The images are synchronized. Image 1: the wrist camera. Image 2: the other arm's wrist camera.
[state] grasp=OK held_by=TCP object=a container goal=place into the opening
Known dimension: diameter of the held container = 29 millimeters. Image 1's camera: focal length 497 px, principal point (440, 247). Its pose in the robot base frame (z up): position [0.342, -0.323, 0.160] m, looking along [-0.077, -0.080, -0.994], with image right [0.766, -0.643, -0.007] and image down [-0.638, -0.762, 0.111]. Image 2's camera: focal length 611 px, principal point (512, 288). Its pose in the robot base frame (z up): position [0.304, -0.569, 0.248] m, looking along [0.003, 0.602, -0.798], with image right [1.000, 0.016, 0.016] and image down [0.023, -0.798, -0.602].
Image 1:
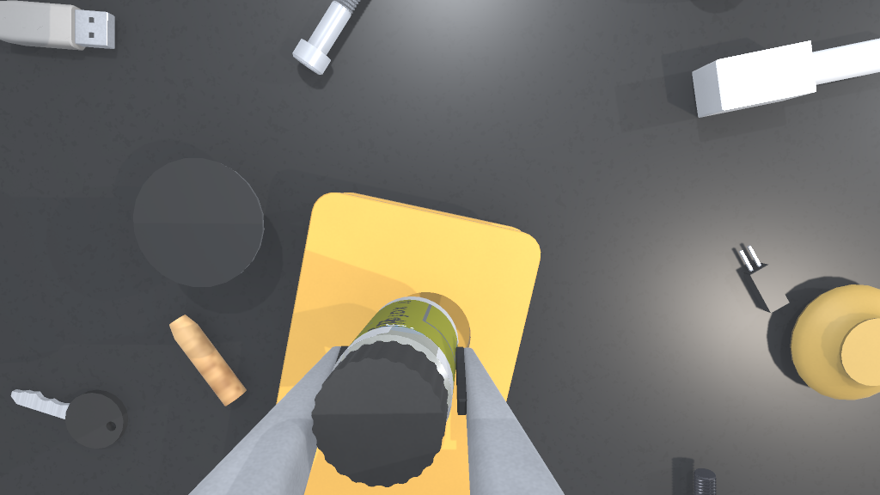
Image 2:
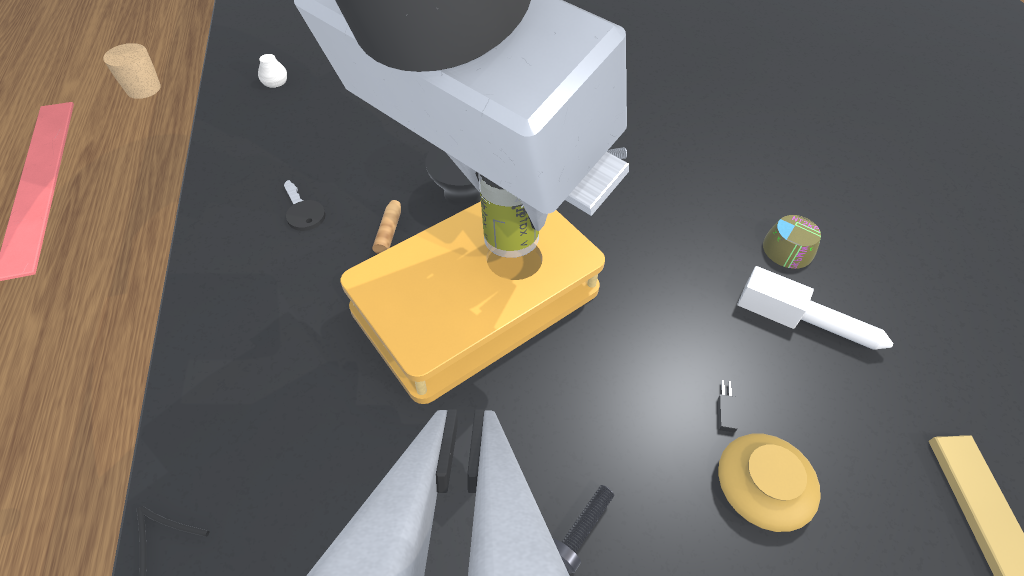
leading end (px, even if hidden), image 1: (413, 339)
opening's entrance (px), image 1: (426, 335)
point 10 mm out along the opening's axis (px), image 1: (425, 344)
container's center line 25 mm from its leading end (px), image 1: (402, 366)
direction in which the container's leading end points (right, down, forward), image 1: [0.07, -0.11, 0.99]
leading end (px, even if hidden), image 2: (511, 240)
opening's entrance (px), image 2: (514, 257)
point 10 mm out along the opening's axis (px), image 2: (514, 245)
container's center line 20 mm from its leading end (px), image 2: (510, 212)
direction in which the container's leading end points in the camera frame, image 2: [0.03, 0.64, 0.77]
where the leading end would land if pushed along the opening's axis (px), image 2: (511, 252)
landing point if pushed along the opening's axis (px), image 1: (415, 330)
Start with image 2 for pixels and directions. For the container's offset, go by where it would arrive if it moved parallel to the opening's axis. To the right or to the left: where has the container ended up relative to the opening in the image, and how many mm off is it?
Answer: To the left, 1.8 mm
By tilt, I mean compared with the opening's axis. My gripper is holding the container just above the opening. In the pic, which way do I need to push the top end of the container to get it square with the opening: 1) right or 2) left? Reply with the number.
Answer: 1
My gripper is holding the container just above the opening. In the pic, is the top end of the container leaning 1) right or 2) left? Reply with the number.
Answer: 2
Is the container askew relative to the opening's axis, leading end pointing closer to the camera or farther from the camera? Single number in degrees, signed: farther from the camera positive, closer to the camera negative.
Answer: -3
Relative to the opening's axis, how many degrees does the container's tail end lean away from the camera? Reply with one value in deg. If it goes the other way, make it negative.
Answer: 3
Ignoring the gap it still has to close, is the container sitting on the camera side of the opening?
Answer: No
